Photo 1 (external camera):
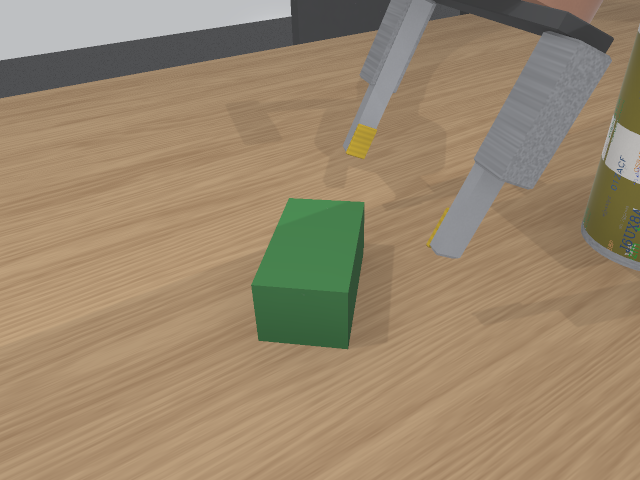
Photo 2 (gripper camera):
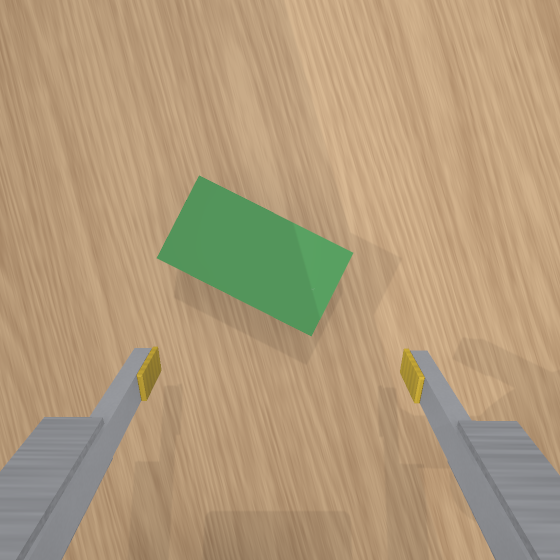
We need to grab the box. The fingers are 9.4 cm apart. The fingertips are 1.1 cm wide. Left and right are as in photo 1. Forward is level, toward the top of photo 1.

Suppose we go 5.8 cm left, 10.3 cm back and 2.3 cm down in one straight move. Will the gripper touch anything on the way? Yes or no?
Yes
